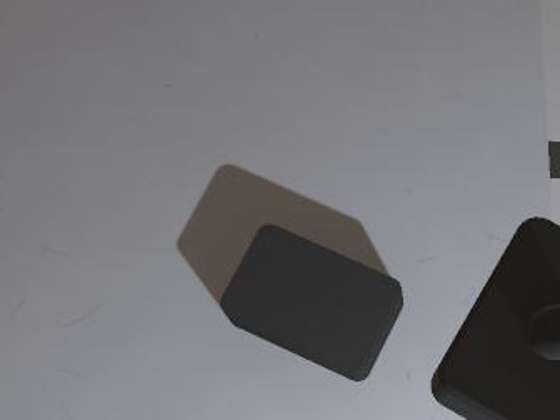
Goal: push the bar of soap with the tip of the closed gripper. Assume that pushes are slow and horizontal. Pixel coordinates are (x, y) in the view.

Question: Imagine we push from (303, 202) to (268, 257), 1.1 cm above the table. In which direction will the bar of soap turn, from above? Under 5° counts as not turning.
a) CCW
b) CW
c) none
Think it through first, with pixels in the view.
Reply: In the view, it goes mostly down.
The center of mass is at (313, 302).
The push's line passes left of the center of mass.
Pushing down, left of the center of mass, turns it counterclockwise.
Answer: a
